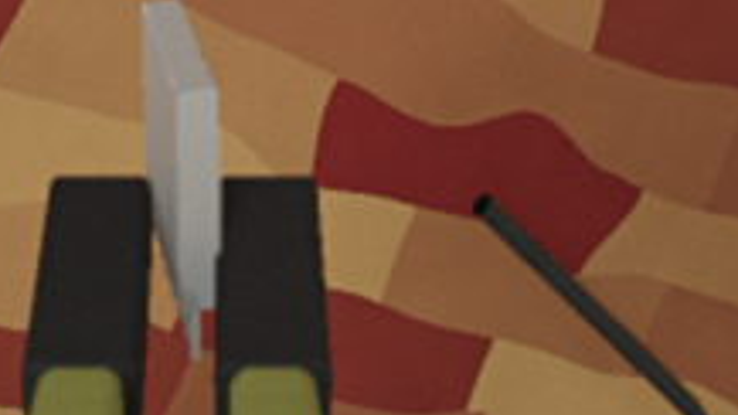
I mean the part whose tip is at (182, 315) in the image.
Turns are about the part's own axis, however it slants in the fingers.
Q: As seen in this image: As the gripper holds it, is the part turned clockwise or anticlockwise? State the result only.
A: Anticlockwise
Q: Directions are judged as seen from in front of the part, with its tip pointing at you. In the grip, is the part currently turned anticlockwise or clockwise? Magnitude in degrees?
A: Clockwise, 15°
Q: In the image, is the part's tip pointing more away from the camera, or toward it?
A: Away
